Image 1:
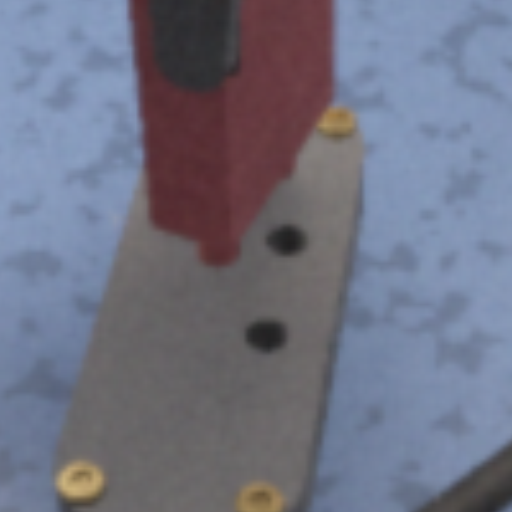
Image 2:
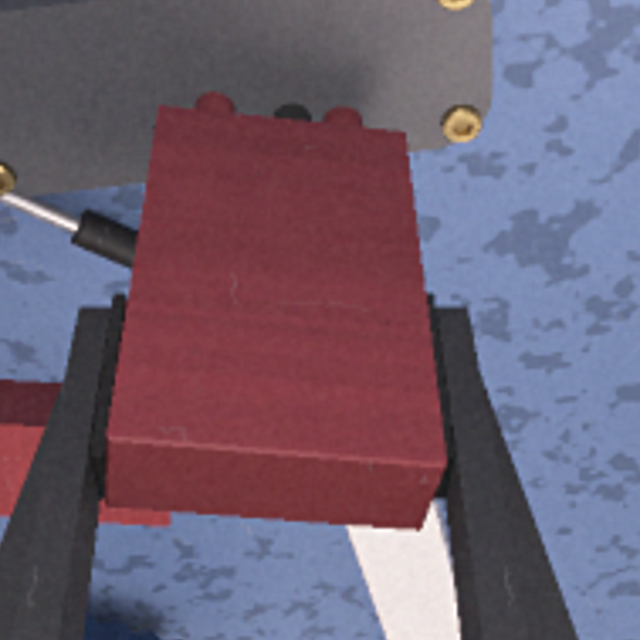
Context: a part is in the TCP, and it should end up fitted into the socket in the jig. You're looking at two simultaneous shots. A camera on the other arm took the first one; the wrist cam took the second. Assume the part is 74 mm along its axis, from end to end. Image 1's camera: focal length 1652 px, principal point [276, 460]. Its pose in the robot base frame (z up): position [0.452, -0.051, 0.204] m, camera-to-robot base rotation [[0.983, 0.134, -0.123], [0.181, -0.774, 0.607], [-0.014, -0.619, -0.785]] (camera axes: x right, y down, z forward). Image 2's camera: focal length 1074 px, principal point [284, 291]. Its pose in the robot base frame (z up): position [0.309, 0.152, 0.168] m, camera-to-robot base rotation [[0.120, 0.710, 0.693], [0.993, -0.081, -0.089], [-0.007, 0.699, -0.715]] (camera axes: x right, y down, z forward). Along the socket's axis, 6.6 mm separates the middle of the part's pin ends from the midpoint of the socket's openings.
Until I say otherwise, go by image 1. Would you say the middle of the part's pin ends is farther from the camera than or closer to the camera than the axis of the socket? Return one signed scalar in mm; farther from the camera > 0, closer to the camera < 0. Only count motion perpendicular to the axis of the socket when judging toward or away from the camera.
10.2
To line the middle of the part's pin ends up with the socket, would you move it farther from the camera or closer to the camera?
closer
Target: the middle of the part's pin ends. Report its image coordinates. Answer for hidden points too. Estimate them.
[247, 212]
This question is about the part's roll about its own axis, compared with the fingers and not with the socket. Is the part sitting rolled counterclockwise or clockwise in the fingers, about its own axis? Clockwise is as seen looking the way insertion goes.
clockwise
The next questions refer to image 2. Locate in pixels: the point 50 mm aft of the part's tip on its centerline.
[274, 337]
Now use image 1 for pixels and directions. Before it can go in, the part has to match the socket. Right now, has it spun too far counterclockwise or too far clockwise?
clockwise
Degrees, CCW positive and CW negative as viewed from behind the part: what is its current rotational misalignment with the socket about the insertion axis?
-16°
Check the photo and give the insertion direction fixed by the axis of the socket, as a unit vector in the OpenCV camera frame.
[0.01, 0.62, 0.79]
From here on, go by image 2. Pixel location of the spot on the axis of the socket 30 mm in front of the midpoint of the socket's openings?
[223, 243]
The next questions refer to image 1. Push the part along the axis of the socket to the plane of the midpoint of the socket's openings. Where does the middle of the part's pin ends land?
[248, 242]
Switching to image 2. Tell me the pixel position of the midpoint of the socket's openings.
[231, 127]
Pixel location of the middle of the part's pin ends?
[278, 114]
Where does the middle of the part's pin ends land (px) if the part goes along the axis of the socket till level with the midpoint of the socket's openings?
[279, 91]
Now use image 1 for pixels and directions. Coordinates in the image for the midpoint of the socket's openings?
[277, 286]
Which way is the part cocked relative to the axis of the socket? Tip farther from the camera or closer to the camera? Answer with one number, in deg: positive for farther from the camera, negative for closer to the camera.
0
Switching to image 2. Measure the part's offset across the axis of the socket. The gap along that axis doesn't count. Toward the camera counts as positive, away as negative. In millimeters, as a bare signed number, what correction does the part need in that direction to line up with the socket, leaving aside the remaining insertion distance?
-7.9
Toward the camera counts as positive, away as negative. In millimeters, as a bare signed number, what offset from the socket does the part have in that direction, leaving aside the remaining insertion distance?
7.9
